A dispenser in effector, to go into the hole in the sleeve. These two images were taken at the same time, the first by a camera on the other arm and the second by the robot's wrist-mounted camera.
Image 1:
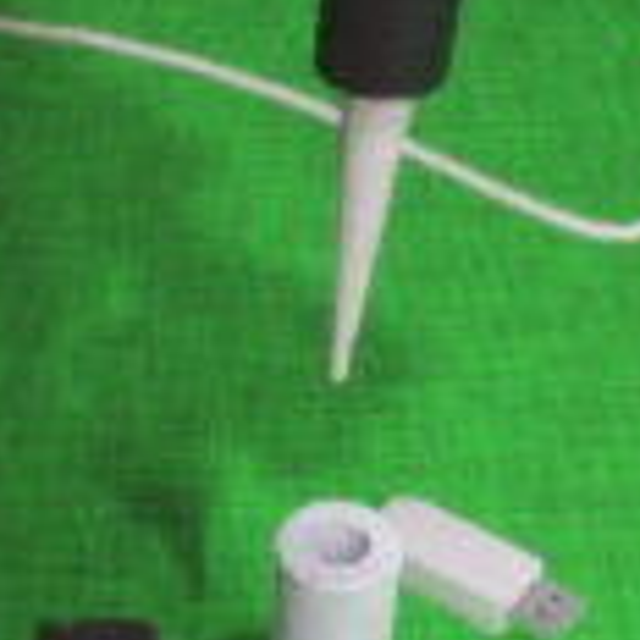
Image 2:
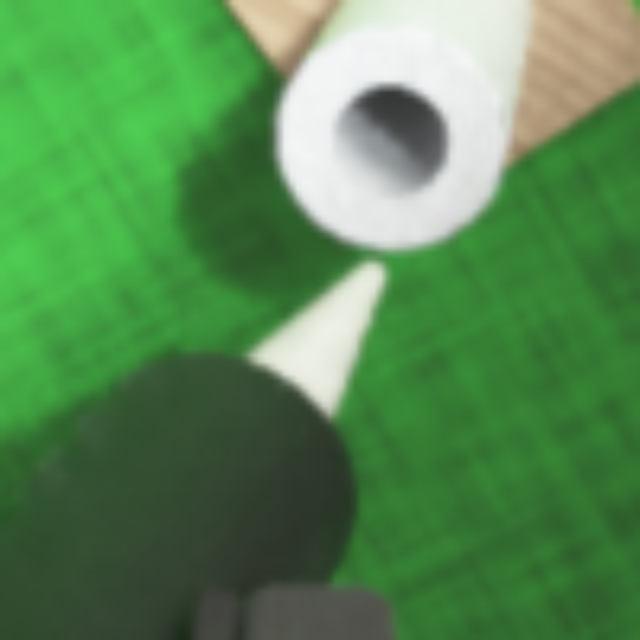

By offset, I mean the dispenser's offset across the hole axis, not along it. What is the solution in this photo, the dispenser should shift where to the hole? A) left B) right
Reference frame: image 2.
A
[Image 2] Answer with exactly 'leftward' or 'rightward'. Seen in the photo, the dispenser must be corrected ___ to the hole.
leftward
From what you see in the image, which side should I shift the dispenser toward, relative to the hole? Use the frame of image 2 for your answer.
The left
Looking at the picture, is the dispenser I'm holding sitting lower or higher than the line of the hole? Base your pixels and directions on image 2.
lower
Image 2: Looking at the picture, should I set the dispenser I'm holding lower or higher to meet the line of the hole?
higher
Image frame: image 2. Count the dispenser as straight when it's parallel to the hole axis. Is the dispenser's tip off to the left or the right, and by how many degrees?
The right, 6°
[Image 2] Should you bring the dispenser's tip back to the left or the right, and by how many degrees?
The left, 6°
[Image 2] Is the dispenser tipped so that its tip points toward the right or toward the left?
Its tip points toward the right.
